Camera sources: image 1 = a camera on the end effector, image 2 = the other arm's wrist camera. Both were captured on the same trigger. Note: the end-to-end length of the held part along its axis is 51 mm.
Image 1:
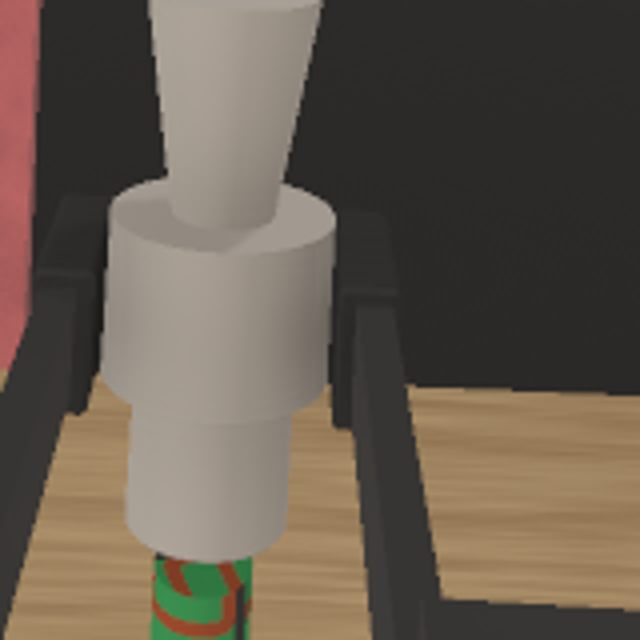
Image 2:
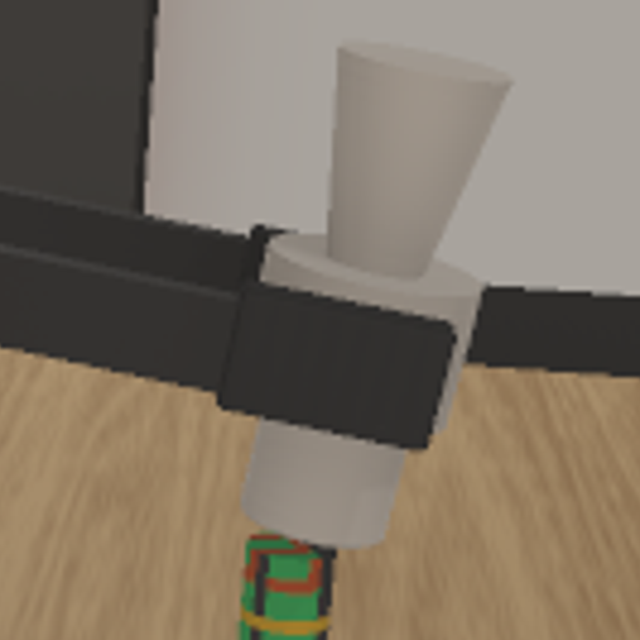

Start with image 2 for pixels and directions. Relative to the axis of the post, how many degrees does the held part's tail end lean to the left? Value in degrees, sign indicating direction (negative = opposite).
-8
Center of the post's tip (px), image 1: [203, 562]
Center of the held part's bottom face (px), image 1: [205, 519]
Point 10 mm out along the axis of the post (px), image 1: [207, 462]
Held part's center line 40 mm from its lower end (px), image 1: [229, 102]
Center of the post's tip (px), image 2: [291, 545]
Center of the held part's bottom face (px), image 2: [311, 521]
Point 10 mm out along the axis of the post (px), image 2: [299, 458]
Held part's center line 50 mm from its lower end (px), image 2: [423, 70]
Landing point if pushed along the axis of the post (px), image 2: [308, 547]
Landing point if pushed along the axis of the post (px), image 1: [204, 549]
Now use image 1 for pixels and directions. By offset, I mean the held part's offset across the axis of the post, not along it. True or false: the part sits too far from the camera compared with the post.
True
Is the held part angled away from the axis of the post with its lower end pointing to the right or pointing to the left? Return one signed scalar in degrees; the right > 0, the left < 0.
-1
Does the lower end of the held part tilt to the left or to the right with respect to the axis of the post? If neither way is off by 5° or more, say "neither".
neither
